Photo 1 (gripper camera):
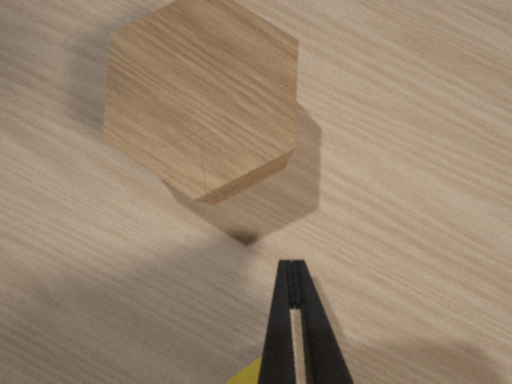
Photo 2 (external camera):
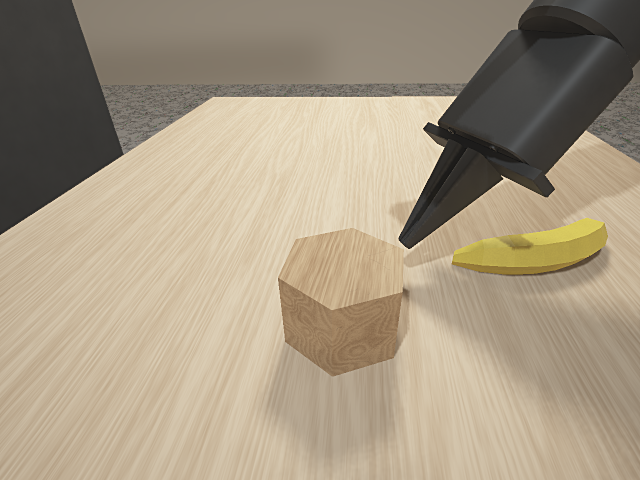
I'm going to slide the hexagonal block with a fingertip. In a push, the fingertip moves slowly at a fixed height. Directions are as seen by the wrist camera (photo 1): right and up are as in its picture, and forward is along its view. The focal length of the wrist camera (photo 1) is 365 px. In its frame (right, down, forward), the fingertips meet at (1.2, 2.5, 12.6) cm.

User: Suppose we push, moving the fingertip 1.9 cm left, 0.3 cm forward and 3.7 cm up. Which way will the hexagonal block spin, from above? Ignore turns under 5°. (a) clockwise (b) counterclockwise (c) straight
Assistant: c

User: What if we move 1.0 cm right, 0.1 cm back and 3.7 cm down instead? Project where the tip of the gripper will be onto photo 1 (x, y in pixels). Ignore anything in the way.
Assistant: (321, 372)

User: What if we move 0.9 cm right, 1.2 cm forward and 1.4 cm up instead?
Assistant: (310, 219)

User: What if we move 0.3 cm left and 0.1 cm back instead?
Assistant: (281, 263)

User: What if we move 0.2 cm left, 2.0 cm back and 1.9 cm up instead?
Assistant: (291, 209)
